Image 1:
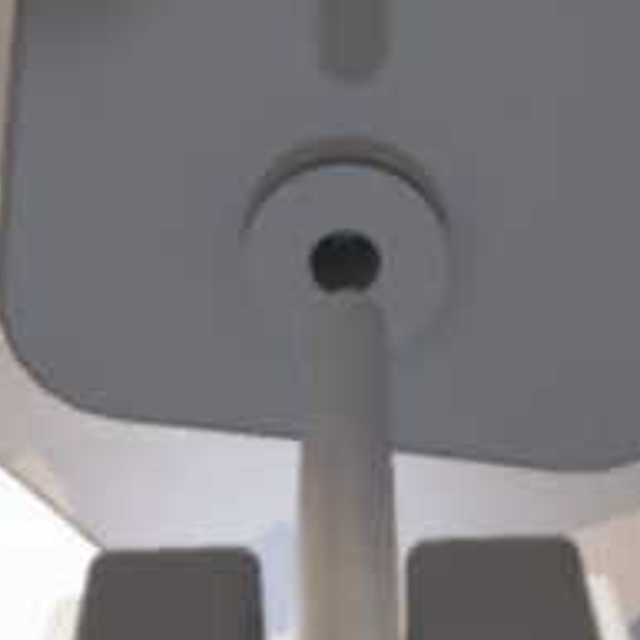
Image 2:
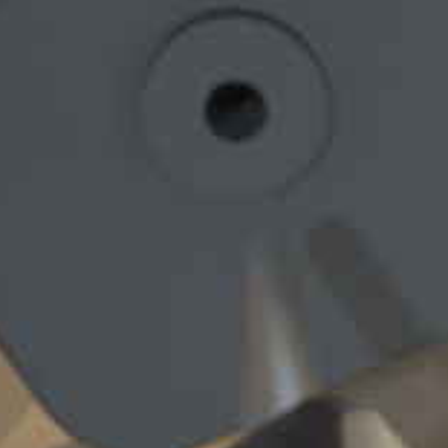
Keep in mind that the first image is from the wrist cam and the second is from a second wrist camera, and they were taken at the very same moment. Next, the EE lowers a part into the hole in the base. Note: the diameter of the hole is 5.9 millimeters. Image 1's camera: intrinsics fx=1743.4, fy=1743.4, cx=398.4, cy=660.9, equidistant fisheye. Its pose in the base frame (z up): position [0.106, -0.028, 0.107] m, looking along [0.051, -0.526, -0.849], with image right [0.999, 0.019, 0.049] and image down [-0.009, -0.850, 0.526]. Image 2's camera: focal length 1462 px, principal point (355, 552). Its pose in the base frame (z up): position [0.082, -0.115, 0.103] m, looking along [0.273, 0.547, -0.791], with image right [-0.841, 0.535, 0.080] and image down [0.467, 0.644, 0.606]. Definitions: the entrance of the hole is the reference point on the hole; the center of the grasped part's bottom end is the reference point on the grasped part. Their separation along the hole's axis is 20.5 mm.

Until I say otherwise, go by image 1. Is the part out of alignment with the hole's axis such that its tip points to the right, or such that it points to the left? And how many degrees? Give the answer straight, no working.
1° right

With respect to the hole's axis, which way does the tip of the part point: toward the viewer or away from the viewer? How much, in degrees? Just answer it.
1° away

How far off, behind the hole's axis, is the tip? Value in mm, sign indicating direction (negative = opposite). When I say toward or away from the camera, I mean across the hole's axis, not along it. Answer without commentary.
-2.3

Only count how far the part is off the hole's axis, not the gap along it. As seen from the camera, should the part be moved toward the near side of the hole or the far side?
far
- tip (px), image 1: (347, 326)
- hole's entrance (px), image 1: (344, 263)
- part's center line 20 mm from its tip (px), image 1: (346, 440)
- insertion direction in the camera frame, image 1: [-0.05, -0.53, 0.85]
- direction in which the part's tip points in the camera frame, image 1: [-0.02, -0.51, 0.86]
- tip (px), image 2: (258, 225)
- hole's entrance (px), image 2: (235, 111)
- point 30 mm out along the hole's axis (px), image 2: (241, 259)
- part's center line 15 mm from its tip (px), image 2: (270, 313)
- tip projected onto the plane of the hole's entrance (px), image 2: (252, 130)
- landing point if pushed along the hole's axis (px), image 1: (341, 237)

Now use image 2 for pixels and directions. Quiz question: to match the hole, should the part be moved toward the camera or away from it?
Toward it
